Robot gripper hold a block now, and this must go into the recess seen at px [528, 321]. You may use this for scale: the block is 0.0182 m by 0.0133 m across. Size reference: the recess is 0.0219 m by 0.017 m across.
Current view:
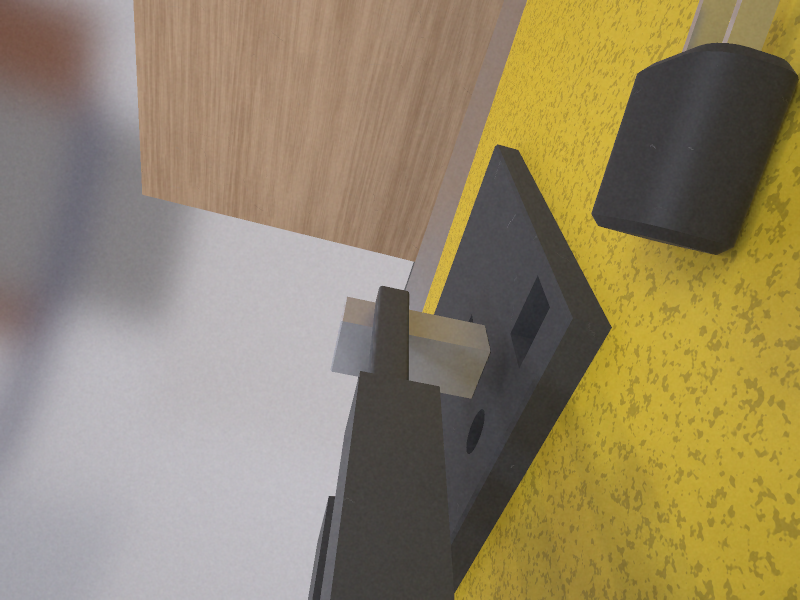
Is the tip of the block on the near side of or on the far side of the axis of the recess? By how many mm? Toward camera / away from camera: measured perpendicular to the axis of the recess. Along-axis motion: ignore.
Far side, 10.3 mm
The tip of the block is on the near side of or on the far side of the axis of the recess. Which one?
Far side
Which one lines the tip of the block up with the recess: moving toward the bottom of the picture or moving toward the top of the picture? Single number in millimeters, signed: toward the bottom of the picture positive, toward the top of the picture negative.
-14.9
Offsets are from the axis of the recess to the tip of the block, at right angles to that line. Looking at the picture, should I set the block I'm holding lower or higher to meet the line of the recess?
higher
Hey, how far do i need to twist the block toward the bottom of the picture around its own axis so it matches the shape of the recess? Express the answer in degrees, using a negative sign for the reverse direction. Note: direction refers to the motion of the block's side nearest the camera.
1.8
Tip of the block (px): (479, 362)
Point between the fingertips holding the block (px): (383, 330)
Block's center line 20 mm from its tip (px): (415, 349)
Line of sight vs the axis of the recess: 69.6 degrees
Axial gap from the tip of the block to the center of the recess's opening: 8.5 mm
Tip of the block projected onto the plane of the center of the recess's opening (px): (505, 368)
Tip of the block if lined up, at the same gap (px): (500, 314)
